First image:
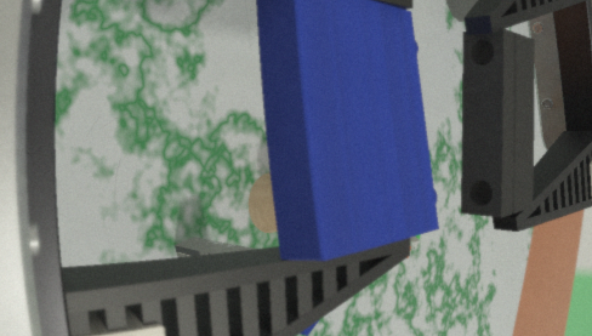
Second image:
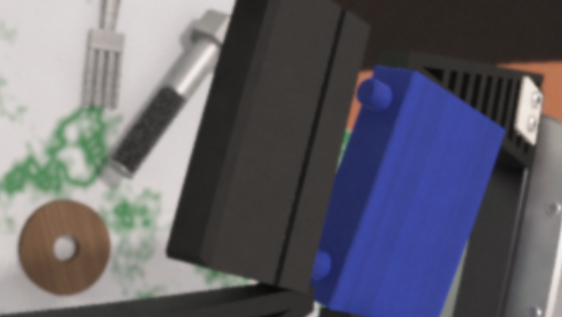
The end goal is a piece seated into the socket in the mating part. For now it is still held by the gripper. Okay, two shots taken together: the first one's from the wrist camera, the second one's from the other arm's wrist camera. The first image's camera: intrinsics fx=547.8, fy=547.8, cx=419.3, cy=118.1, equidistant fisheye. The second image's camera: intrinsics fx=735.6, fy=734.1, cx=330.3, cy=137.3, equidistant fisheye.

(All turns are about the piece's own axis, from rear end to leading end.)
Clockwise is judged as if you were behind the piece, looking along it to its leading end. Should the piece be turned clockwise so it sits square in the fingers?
Yes
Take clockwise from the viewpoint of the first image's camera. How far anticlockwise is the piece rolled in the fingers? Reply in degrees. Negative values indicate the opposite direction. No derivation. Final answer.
9
